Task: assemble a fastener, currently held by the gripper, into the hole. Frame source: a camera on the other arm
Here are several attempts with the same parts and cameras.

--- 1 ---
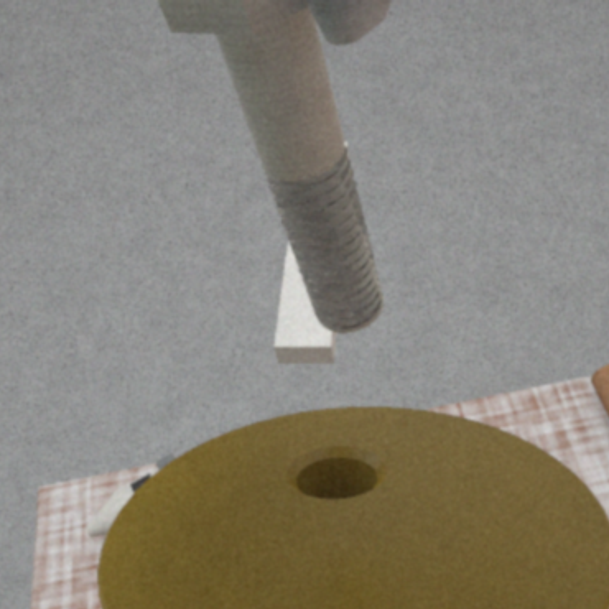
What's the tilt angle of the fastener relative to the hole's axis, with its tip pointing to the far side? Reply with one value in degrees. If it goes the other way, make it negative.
26.0
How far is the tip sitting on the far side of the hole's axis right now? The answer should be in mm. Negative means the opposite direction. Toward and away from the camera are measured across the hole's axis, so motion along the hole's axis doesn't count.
4

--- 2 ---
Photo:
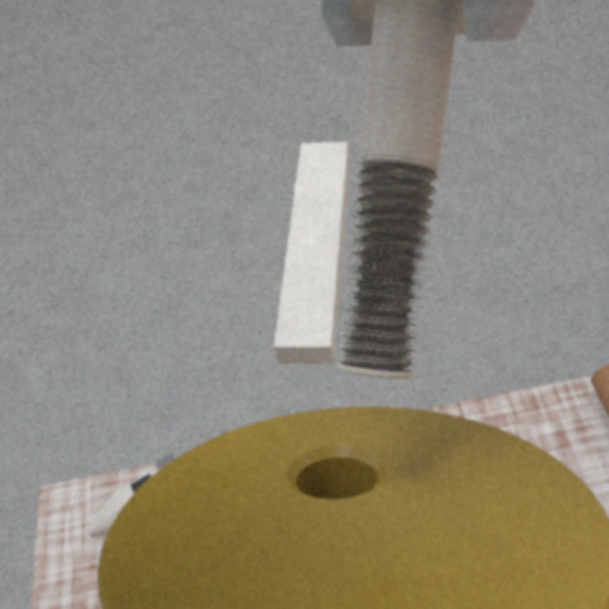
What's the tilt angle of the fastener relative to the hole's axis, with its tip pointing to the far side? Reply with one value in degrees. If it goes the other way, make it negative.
-17.1
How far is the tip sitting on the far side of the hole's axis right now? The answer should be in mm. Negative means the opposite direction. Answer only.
-3

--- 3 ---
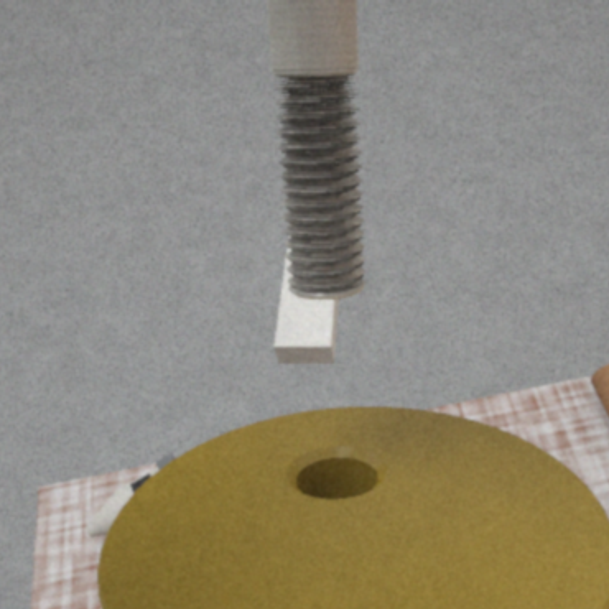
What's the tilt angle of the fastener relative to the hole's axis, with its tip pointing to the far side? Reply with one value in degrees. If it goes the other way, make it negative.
0.0
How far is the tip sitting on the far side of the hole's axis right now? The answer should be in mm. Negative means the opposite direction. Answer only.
0

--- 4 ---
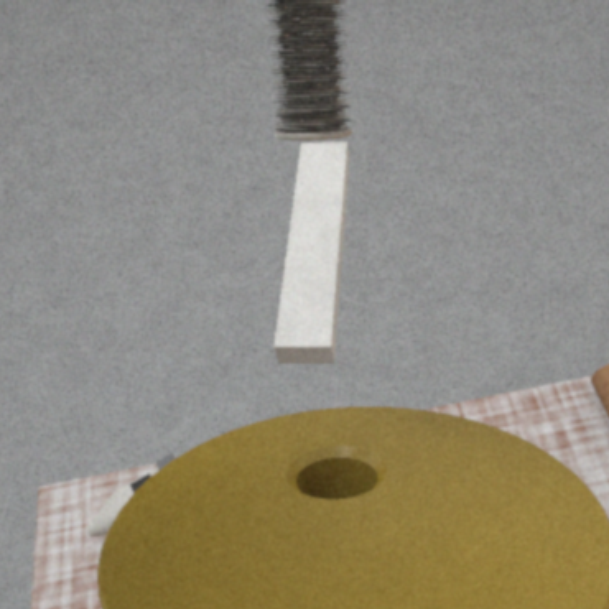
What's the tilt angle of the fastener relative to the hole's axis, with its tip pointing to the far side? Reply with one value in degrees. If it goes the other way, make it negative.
0.0
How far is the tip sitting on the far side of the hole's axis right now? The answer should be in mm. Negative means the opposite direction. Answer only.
4

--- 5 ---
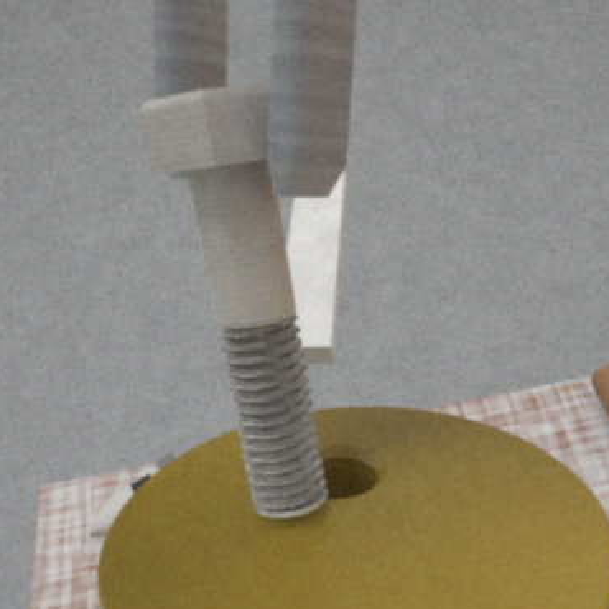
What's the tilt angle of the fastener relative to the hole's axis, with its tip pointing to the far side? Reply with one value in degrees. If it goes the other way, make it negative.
-7.0
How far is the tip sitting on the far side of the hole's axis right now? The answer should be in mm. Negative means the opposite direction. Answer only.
-5

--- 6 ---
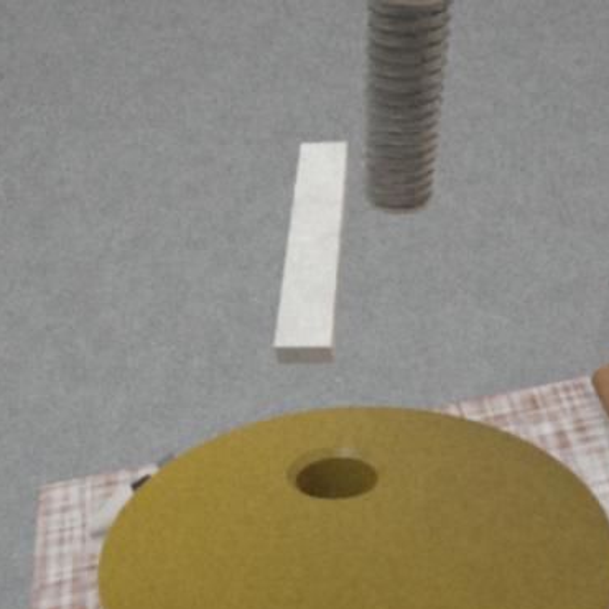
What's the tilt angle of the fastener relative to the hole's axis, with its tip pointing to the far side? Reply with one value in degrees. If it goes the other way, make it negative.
18.5
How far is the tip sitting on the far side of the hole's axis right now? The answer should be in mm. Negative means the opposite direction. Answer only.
6

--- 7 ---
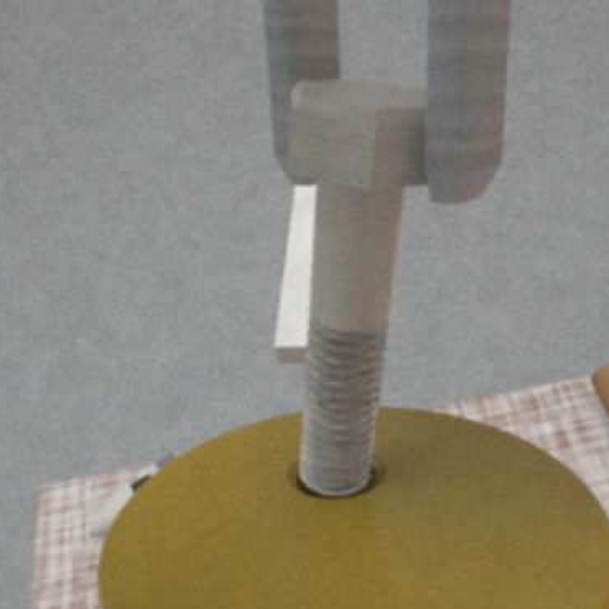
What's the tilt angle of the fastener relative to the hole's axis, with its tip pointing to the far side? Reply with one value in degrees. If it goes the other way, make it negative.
7.5
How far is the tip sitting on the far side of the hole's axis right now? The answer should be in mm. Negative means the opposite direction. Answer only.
-2

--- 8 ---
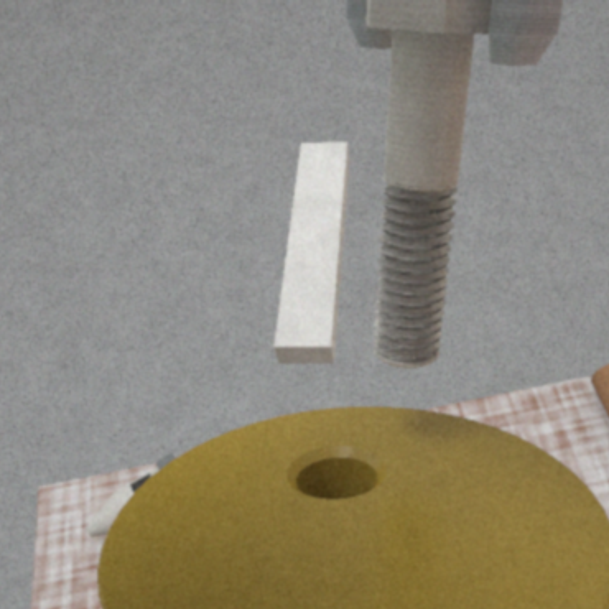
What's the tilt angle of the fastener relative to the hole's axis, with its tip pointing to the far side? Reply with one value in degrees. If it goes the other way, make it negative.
4.2
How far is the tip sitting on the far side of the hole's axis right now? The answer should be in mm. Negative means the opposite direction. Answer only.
6
